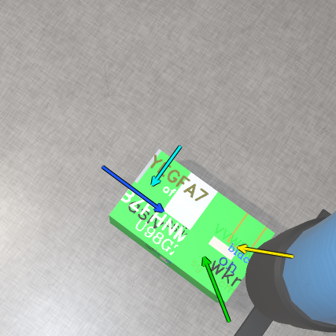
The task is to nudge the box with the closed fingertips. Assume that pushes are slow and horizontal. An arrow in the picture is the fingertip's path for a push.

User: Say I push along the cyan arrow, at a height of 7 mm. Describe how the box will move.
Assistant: It slides, and turns counterclockwise by about 25° (seen from above).
